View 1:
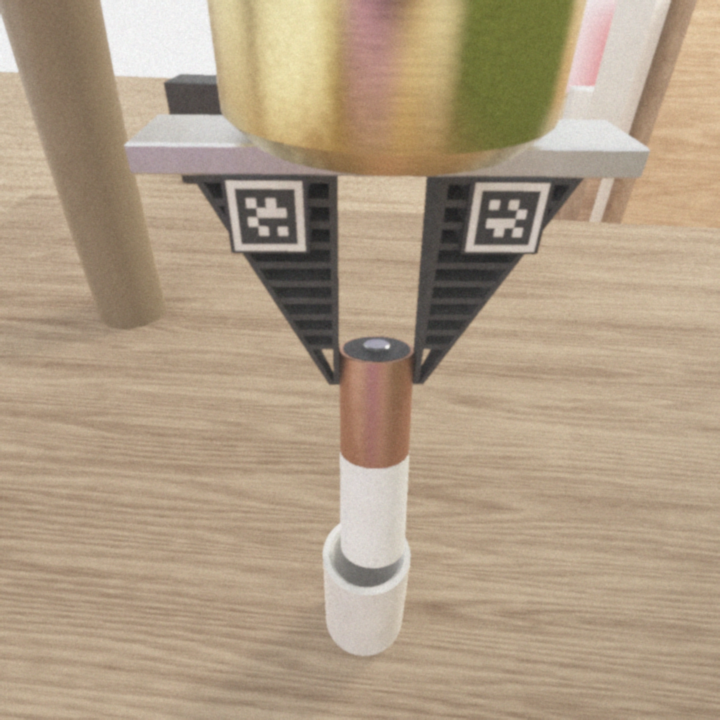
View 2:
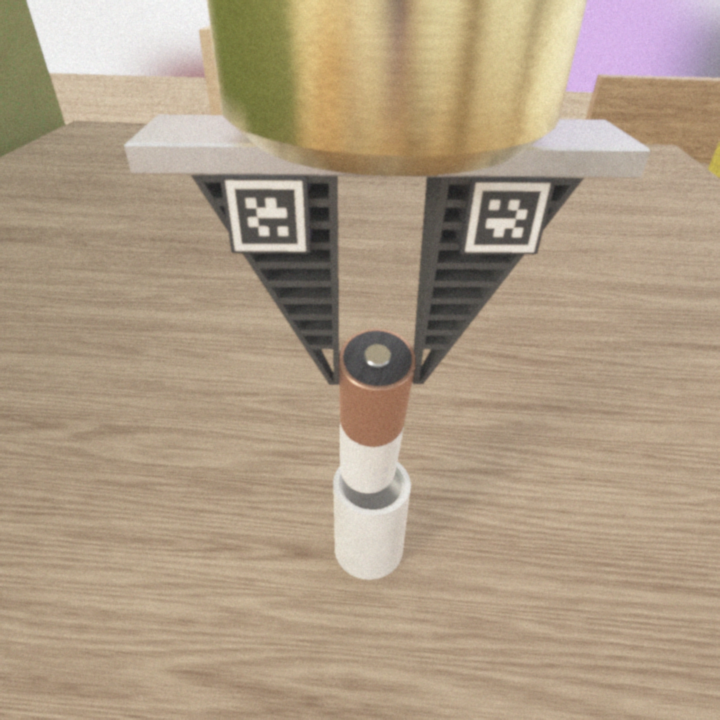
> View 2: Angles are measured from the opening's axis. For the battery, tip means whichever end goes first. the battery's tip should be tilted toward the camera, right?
yes

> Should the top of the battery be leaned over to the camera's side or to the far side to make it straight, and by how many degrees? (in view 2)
To the far side, 15 degrees.

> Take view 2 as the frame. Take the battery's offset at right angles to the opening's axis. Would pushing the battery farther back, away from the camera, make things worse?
Yes

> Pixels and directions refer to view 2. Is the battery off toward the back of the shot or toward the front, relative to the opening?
Toward the back

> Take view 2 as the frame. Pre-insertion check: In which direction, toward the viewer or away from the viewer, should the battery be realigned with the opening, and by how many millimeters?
Toward the viewer, 1 mm

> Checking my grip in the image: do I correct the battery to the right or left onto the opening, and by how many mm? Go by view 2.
Right, 2 mm

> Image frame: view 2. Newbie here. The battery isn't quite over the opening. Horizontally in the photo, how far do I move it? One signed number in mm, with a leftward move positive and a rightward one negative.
-2 mm
